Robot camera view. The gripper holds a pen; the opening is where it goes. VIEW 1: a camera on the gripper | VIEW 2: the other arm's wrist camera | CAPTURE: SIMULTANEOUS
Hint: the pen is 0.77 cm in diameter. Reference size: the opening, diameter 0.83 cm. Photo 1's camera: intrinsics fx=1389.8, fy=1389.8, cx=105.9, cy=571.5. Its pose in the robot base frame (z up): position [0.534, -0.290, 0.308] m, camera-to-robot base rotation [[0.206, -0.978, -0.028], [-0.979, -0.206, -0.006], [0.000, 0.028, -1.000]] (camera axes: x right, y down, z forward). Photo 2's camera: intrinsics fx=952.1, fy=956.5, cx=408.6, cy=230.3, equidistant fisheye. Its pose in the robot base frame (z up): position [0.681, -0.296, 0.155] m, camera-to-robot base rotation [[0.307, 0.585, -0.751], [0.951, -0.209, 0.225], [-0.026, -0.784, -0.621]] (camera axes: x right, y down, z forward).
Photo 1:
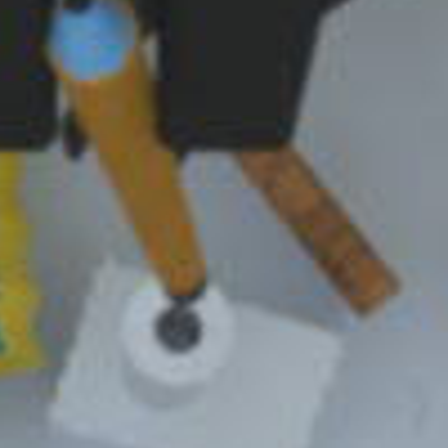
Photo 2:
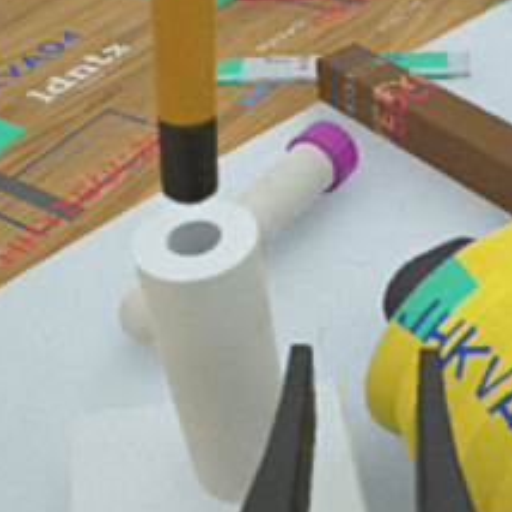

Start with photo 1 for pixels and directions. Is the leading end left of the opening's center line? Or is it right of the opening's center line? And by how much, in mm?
1 mm right
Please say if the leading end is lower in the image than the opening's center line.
no
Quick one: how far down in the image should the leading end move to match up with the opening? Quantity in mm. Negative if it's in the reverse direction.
6
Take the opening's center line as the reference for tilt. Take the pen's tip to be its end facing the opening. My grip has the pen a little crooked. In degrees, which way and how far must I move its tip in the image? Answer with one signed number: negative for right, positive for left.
7°
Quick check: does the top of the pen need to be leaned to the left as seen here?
No.
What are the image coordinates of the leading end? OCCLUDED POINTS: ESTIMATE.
(185, 282)
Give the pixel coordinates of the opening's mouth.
(178, 329)
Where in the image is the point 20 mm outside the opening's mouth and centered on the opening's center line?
(185, 310)
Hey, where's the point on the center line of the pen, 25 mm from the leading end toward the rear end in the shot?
(173, 251)
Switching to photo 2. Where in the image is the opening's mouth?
(194, 238)
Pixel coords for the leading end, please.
(190, 193)
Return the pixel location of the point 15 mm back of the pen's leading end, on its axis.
(185, 91)
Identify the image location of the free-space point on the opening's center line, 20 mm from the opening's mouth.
(170, 119)
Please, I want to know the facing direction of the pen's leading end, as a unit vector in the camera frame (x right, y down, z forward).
[-0.08, 0.82, 0.57]
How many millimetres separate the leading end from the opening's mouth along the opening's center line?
12 mm
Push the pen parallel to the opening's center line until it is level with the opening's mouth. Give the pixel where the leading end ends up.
(204, 261)
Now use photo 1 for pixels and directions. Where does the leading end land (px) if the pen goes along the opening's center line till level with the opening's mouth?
(181, 295)
